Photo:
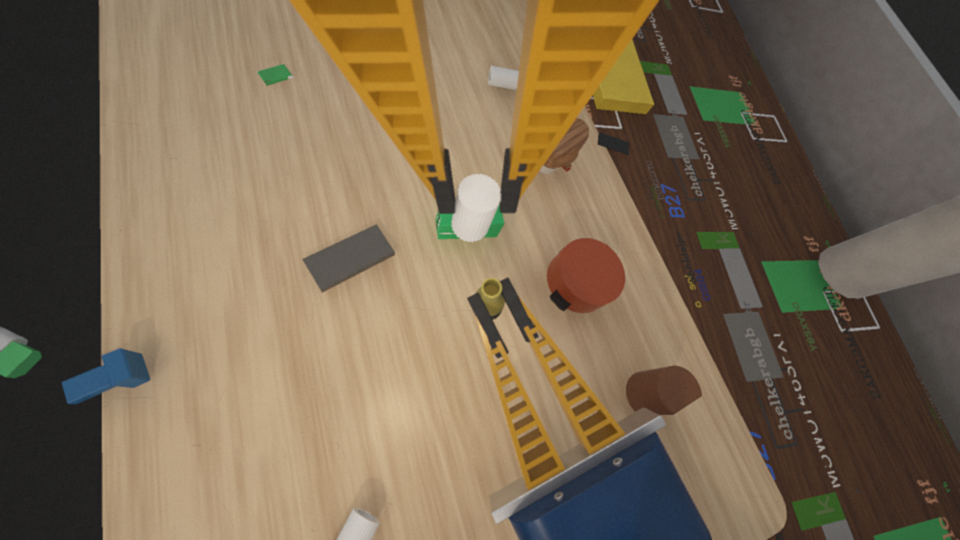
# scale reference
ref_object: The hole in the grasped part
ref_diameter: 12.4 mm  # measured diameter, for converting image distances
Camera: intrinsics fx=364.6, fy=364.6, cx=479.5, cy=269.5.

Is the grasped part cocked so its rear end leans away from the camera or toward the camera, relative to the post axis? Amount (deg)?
away, 4.2 deg
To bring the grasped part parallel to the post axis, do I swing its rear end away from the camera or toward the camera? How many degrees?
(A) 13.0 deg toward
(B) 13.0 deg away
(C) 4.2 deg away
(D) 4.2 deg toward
D
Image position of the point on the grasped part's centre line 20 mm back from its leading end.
(476,205)
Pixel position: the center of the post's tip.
(491,287)
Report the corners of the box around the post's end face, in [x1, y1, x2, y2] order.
[481, 277, 501, 297]
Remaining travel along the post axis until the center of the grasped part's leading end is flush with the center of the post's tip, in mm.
Can't tell exactly when looking along the axis: roughly 10 to 30 mm. A side view would settle it.
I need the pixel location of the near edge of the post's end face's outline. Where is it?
(491,297)
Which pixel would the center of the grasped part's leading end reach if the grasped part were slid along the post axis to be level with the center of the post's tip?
(470,236)
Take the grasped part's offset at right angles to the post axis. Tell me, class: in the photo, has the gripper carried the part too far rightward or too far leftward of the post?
It has carried it too far leftward.
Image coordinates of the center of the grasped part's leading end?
(470,224)
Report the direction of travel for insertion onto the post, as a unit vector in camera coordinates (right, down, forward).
[0.00, 0.25, 0.97]
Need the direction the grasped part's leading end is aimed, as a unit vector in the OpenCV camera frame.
[-0.16, 0.31, 0.94]
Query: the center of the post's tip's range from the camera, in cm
19.0 cm
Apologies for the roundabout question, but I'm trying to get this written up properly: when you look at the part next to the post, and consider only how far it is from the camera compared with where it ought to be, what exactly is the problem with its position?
It's too far from the camera
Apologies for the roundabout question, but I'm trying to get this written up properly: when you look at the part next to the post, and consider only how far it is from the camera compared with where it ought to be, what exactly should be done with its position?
Move it closer to the camera
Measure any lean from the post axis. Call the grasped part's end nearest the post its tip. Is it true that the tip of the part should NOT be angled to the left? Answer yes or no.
yes
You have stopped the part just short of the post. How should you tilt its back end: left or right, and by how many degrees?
Left, 8.8°
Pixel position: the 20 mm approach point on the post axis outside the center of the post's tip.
(493,279)
